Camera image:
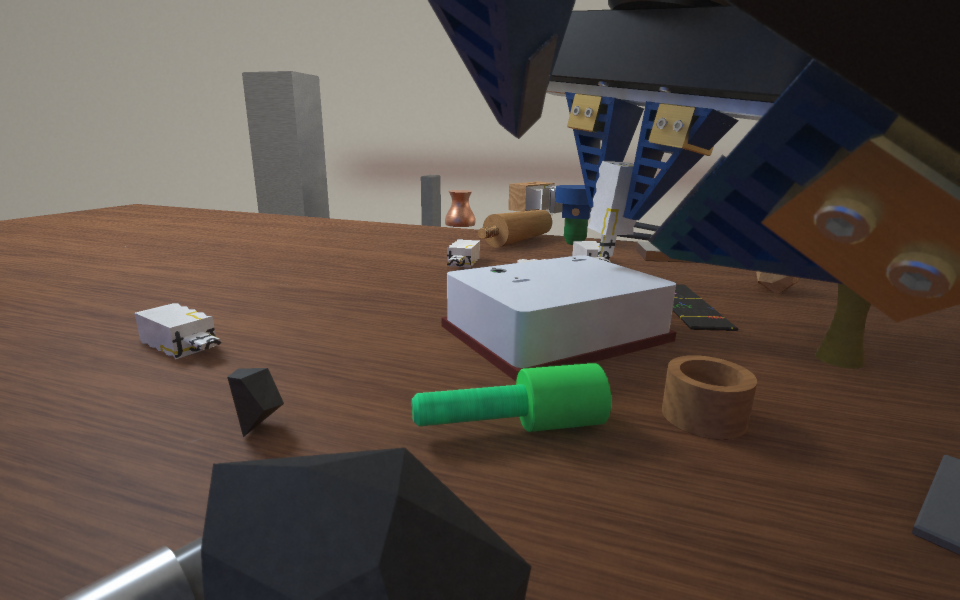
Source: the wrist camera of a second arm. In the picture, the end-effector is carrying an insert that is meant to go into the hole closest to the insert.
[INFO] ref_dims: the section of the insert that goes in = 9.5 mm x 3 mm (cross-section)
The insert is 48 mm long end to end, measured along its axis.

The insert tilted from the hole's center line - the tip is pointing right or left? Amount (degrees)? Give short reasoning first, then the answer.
Tip at (604, 255)
30 mm back along its center line: (616, 200)
If it were straight, that would be at (610, 199)
The difference has a component of 6.6 px right
At about 2.0 px/mm, that's 6.6 / 2.0 = 3.3 mm
Its top leans asin(3.3 / 30) = 6° that way, so its tip points left
So: 6° left

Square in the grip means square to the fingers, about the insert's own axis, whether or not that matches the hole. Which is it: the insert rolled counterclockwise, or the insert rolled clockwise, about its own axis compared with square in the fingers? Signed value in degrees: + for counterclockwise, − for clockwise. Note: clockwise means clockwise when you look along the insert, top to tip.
-13

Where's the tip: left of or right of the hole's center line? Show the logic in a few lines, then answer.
Tip at (604, 255), hole at (579, 260)
Gap along the axis ≈ 6.0 mm
Pushed straight in, it lands at (603, 266)
Its miss has a component of 24.9 px right
Scale that way ≈ 1.85 px/mm
Offset = 24.9 / 1.85 = 13.5 mm
So: right
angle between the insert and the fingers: 7°
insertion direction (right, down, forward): [-0.02, 0.95, 0.31]
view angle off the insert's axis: 74°
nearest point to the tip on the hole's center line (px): (580, 249)
